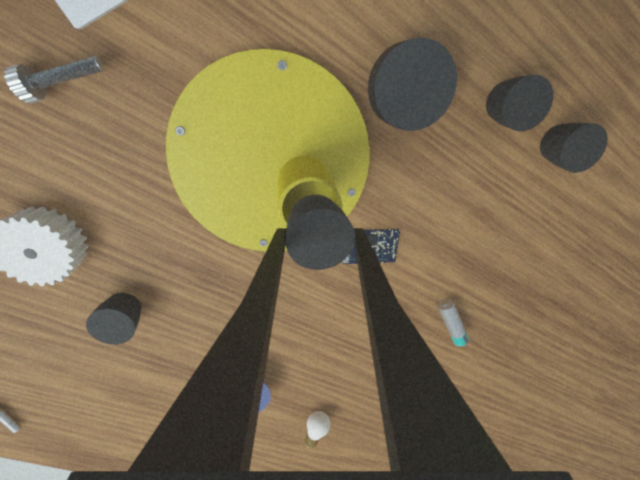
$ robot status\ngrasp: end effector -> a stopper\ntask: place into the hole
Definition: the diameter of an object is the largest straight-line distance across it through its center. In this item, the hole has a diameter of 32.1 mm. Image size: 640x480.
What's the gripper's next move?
Tilt the stopper's rear end 4 degrees nearer to the camera, pivoting on its leading end. Shift the stopper 0.9 mm to the left. Then push it straight in.
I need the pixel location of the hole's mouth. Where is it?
(310, 208)
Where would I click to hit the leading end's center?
(314, 216)
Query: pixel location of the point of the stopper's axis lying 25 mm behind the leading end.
(320, 240)
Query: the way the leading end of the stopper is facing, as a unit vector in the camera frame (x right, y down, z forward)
[-0.13, -0.50, 0.85]
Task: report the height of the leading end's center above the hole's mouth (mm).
11.4 mm
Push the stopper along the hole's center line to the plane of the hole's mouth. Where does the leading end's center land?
(312, 209)
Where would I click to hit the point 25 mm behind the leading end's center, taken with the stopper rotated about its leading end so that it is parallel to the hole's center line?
(320, 237)
